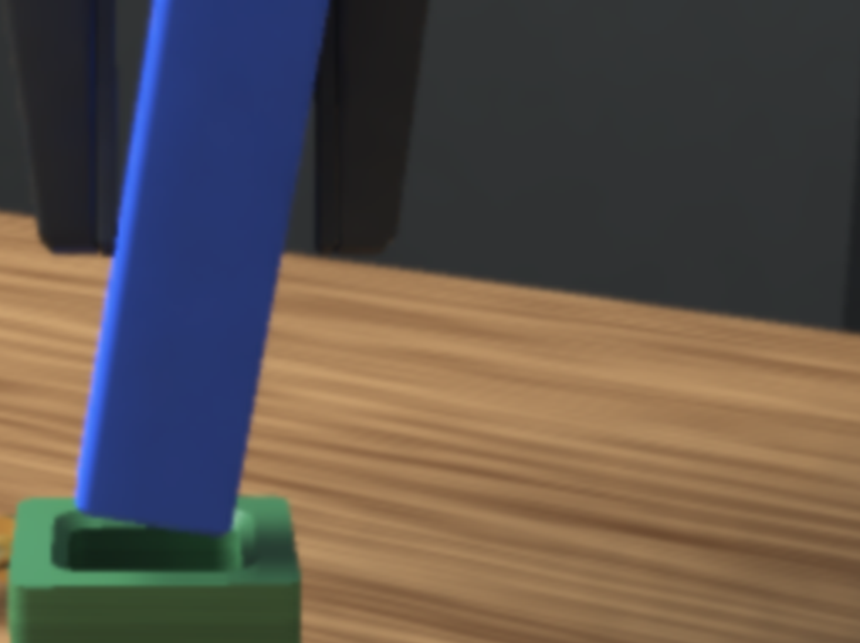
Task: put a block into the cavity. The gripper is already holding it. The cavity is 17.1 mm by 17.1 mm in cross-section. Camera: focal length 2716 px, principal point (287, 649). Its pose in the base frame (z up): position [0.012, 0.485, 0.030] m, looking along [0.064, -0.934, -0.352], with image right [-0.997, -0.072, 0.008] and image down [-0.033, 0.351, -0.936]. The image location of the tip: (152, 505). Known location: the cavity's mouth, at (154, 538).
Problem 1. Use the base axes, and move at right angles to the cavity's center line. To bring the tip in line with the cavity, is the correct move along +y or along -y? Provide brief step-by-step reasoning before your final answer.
Move right ≈ 0.1 mm, along [-0.99, -0.12, 0.00]
Move farther from the camera ≈ 4.1 mm, along [0.12, -0.99, 0.00]
y: 0.1 × -0.12 + 4.1 × -0.99 = -4.1 mm
Final answer: -y
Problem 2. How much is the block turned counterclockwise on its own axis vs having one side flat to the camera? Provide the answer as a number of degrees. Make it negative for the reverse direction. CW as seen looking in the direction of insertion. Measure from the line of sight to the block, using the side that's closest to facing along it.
3
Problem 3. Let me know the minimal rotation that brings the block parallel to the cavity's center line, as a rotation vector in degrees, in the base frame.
[-2, 10, 0]
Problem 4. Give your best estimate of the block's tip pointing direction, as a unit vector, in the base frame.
[0.17, 0.03, -0.99]
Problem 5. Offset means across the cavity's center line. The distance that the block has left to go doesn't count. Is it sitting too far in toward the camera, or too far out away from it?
Too far in toward the camera
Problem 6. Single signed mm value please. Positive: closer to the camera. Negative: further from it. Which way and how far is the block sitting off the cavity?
4.1
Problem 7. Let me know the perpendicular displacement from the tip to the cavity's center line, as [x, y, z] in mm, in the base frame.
[0.4, -4.1, 0.0]
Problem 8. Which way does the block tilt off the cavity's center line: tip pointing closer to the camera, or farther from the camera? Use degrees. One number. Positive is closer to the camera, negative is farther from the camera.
1
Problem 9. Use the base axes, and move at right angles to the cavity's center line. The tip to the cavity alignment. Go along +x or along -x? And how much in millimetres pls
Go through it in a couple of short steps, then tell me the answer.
Move right ≈ 0.1 mm, along [-0.99, -0.12, 0.00]
Move farther from the camera ≈ 4.1 mm, along [0.12, -0.99, 0.00]
x: 0.1 × -0.99 + 4.1 × 0.12 = 0.4 mm
Final answer: +x, 0.4 mm
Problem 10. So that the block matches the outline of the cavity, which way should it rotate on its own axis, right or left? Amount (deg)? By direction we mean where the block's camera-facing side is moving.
0°
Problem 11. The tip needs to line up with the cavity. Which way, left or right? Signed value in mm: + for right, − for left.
0.1
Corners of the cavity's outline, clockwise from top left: (69, 513), (237, 511), (244, 566), (65, 567)
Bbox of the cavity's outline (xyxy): [65, 511, 244, 567]
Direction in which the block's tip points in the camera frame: [-0.18, 0.93, 0.33]
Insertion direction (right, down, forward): [-0.01, 0.94, 0.35]
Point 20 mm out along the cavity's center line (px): (152, 340)
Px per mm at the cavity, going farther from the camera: 3.2
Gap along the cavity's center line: 4.8 mm
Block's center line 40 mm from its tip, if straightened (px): (148, 87)
